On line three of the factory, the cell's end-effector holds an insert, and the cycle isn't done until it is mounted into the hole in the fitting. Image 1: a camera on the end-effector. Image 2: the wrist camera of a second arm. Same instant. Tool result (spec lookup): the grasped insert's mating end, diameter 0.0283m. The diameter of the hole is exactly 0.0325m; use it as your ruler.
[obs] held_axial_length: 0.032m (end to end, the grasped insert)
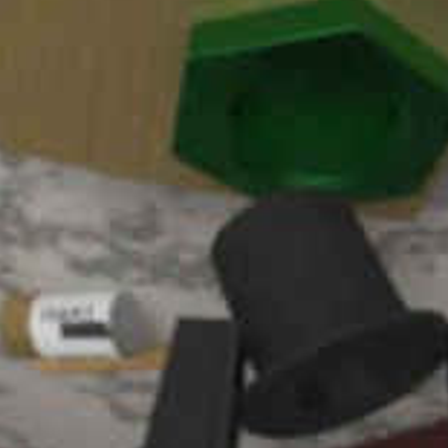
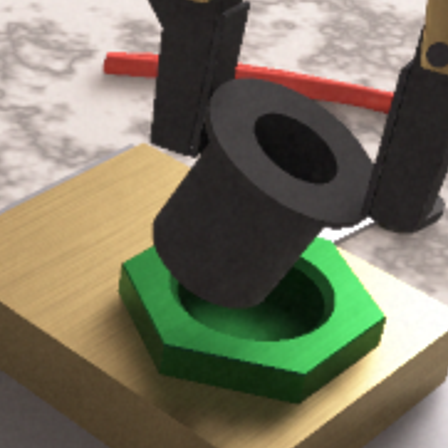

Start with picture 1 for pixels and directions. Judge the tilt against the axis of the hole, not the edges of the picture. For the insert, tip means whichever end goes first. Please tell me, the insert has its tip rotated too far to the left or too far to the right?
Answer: Too far to the left.

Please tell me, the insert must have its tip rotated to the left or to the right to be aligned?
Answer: To the right.
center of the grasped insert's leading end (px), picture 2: [211, 255]
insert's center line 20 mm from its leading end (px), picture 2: [262, 190]
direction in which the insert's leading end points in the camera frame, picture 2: [-0.41, 0.62, 0.67]
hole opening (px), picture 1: [313, 135]
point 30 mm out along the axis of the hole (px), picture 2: [273, 172]

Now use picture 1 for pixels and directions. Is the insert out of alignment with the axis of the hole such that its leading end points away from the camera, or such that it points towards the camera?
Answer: away

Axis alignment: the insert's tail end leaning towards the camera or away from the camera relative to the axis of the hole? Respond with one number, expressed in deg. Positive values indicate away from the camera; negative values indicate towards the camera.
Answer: -6
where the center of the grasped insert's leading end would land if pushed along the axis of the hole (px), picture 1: [285, 174]
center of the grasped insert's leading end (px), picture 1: [282, 237]
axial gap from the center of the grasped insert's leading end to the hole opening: 14.2 mm

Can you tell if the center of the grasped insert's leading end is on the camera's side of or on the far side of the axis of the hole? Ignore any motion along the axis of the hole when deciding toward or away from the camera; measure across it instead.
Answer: far side

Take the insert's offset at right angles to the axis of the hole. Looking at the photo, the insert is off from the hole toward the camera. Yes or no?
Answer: No
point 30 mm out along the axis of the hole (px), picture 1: [309, 282]
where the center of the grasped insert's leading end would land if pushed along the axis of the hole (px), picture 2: [202, 308]
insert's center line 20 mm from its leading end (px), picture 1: [323, 325]

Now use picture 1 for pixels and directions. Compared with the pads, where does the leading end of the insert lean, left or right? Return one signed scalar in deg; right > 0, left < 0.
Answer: -23
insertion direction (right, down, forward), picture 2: [-0.05, 0.79, 0.61]
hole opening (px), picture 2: [252, 288]

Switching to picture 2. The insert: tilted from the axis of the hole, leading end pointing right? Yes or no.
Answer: no

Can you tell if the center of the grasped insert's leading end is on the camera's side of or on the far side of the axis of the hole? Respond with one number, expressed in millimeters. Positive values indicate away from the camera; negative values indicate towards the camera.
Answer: -10.2

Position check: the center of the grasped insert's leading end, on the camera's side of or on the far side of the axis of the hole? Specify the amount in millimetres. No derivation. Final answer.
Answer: 10.2 mm to the camera's side
